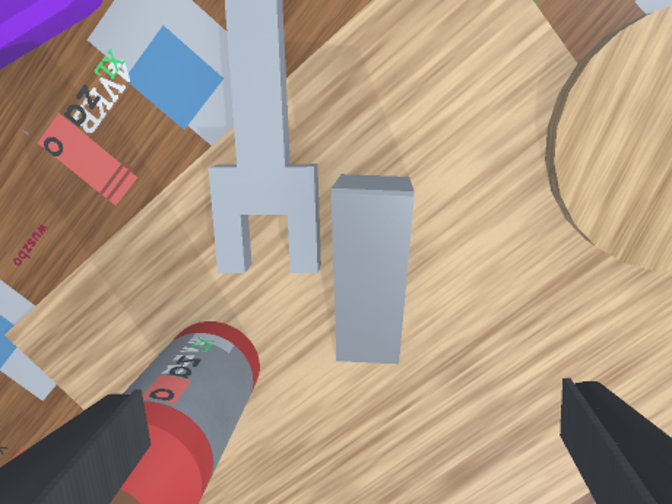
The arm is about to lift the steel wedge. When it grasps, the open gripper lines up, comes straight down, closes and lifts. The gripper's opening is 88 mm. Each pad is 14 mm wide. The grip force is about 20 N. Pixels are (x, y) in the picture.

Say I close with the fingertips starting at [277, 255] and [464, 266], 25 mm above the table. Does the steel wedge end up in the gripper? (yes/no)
yes
